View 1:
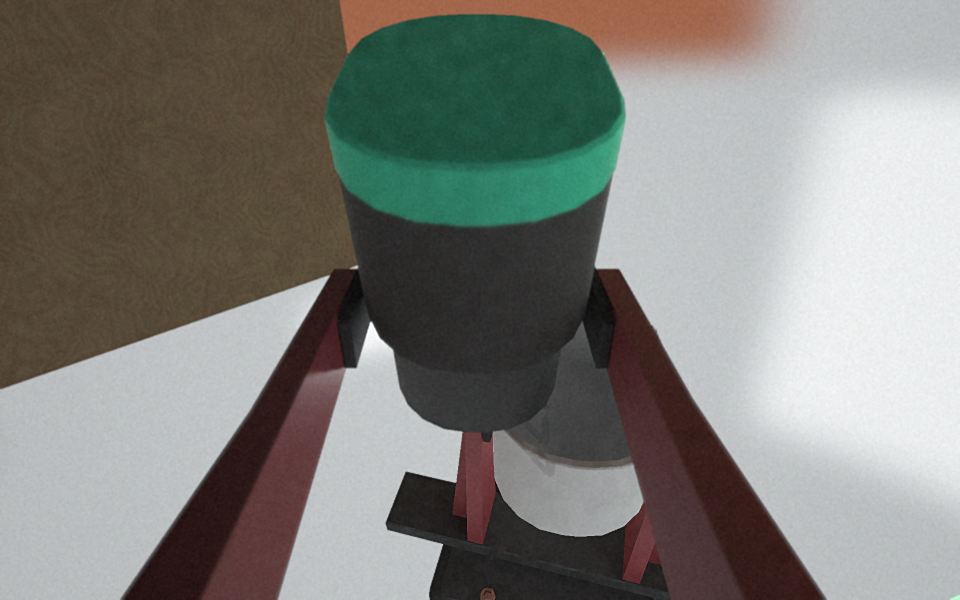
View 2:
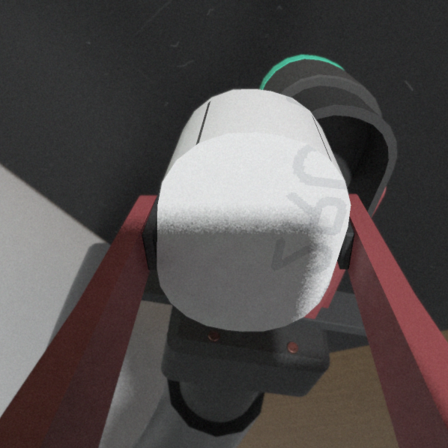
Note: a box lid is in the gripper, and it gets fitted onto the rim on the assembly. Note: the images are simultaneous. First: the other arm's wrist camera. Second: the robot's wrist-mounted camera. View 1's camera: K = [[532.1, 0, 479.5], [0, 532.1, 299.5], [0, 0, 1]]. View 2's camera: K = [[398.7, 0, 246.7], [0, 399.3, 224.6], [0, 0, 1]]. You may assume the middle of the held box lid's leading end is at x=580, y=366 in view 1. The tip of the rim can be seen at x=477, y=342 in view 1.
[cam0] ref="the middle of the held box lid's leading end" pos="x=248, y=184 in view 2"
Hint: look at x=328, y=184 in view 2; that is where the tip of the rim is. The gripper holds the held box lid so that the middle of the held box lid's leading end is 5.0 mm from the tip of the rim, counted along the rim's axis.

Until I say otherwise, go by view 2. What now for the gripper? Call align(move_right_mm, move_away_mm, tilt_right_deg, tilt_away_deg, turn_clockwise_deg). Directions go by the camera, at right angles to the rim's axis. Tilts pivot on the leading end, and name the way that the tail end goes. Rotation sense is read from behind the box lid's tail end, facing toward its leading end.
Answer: align(20.8, 9.4, 2, -1, 6)
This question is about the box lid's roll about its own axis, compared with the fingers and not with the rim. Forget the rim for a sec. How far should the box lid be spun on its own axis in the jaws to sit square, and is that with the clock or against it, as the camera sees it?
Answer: 8 degrees against the clock
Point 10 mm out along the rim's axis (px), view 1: x=477, y=370
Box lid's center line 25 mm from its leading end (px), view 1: x=570, y=431
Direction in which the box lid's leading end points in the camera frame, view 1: [-0.03, -0.74, -0.68]
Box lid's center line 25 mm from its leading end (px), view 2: x=248, y=238
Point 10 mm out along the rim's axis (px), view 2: x=336, y=201
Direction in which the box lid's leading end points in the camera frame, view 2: [0.00, -0.55, 0.84]
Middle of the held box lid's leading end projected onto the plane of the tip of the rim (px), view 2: x=248, y=176
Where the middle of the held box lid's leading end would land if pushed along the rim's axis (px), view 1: x=583, y=351
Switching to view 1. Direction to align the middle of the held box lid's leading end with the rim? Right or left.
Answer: Left
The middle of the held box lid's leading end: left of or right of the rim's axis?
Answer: Right
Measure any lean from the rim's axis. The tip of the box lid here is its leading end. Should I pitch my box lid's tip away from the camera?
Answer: No.
